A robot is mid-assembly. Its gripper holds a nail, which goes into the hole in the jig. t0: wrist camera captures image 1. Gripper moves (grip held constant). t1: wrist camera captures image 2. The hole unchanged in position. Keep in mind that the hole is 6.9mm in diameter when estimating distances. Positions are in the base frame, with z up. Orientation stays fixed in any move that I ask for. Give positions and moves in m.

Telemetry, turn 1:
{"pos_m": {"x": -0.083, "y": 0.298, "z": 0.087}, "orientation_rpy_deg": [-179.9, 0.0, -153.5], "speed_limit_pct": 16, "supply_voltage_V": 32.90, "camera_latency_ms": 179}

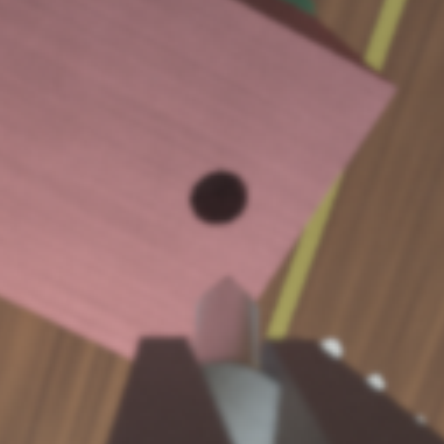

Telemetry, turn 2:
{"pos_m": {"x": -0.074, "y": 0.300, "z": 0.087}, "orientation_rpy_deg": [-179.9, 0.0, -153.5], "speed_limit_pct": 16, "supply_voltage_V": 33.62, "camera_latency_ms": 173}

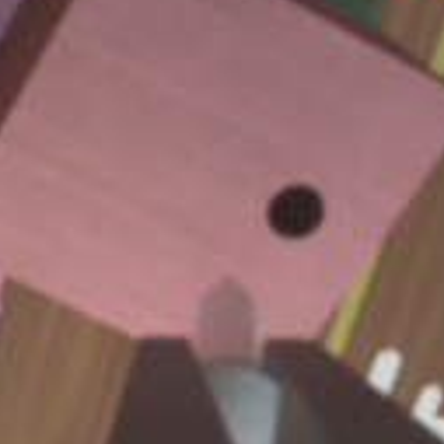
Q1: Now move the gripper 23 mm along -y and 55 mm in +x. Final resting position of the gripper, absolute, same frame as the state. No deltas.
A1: {"x": -0.019, "y": 0.277, "z": 0.087}
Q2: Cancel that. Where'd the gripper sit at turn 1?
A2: {"x": -0.083, "y": 0.298, "z": 0.087}
